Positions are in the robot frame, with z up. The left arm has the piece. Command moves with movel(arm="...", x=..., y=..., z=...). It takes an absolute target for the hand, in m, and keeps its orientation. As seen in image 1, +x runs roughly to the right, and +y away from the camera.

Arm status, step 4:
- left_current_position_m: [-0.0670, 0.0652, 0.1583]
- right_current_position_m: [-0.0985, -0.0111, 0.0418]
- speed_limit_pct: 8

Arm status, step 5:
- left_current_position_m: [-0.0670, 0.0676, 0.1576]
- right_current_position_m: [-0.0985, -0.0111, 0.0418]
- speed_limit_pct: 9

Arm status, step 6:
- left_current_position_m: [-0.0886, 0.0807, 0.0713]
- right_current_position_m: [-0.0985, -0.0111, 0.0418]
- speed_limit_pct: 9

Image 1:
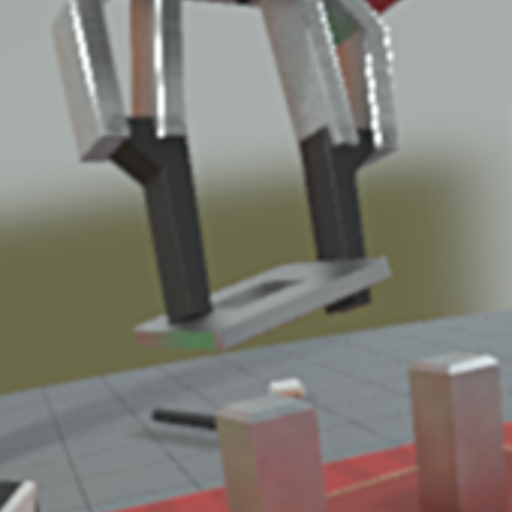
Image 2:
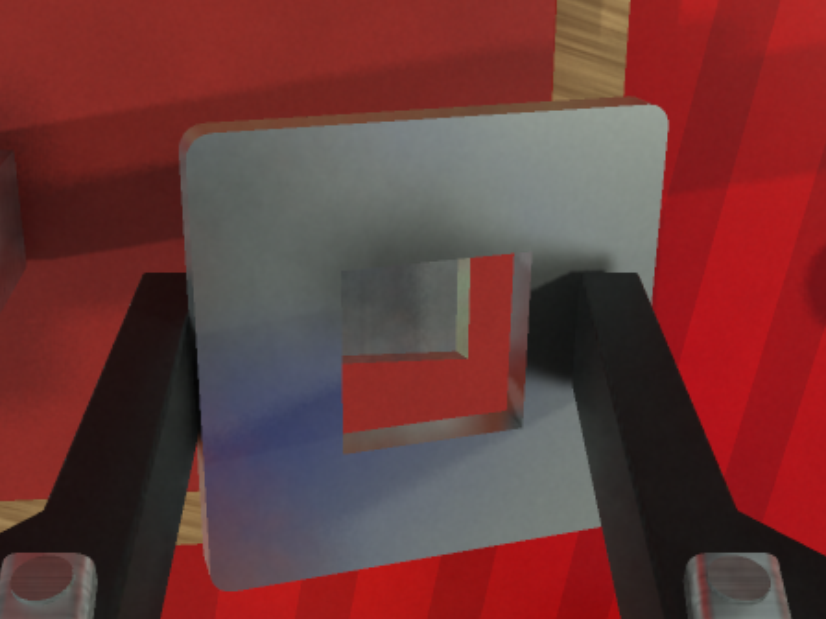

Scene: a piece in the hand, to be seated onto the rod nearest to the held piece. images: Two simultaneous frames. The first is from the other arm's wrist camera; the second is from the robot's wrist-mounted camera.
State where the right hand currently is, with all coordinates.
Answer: [-0.0985, -0.0111, 0.0418]
